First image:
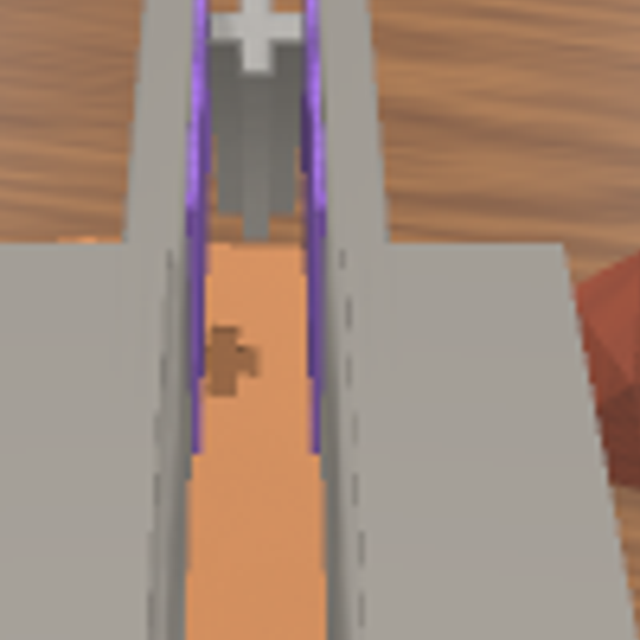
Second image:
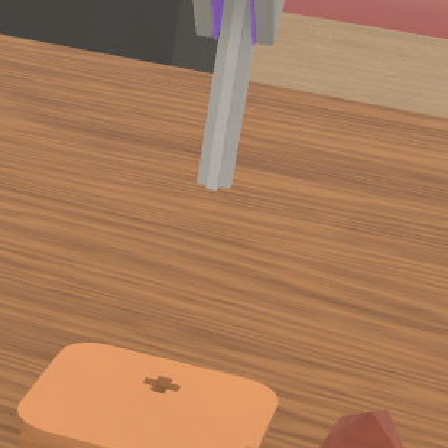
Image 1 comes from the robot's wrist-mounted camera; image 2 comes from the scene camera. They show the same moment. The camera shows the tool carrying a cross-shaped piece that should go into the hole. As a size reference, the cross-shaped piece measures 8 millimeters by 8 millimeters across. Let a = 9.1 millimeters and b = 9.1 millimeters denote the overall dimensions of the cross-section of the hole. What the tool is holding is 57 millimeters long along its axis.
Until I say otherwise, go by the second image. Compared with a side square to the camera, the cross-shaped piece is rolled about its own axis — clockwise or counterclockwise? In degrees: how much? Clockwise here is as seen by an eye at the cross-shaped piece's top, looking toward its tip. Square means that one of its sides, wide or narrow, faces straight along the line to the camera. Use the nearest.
clockwise, 7 degrees
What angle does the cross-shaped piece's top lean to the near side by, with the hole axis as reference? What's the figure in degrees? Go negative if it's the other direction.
2
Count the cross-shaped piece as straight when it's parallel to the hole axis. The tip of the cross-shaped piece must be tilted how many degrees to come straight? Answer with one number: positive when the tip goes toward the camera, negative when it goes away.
+2°
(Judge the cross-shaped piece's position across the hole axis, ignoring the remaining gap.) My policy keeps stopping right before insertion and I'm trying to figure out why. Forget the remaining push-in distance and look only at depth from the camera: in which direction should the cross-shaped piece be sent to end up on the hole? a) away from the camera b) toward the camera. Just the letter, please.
b
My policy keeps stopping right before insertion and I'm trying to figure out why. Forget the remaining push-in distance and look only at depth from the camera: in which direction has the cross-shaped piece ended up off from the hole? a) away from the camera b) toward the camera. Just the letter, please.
a
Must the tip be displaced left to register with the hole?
yes
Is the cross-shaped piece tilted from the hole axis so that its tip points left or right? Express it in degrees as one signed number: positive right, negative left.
0
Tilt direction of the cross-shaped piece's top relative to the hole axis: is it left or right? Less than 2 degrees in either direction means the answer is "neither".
neither
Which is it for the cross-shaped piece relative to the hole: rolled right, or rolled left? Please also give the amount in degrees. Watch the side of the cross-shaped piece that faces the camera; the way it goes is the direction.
right, 3 degrees
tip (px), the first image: (256, 202)
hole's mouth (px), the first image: (222, 360)
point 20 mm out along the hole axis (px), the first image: (220, 323)
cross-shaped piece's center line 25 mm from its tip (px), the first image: (256, 135)
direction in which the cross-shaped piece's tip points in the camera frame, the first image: [0.00, 0.31, 0.95]
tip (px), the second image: (214, 185)
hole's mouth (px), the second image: (161, 384)
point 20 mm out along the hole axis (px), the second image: (172, 313)
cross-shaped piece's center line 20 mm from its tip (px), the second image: (226, 107)
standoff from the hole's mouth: 54 mm
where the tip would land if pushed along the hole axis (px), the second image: (182, 380)
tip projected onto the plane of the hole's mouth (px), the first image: (257, 321)
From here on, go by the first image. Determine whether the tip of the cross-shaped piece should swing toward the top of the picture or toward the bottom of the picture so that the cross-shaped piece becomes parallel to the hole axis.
down
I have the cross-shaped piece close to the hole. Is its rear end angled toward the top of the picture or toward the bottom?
Bottom
